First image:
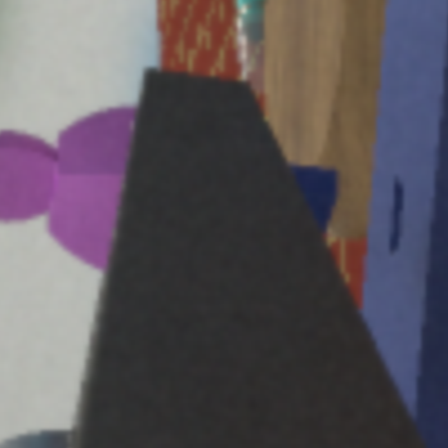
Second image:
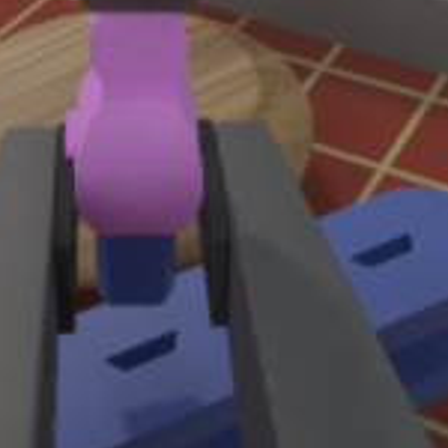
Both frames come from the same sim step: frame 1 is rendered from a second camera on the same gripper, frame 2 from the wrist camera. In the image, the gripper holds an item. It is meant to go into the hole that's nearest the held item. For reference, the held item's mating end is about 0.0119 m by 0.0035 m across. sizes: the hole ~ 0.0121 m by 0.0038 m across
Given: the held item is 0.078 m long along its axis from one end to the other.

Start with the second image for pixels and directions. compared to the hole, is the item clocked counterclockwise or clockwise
clockwise
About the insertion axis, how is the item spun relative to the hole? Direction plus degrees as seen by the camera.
CW 21°
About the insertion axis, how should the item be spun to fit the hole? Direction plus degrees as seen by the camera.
CCW 21°
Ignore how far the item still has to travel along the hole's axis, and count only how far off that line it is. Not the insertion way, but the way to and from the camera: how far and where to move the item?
2.3 mm closer to the camera
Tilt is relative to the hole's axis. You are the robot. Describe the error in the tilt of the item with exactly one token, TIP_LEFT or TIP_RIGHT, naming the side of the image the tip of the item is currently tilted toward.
TIP_LEFT
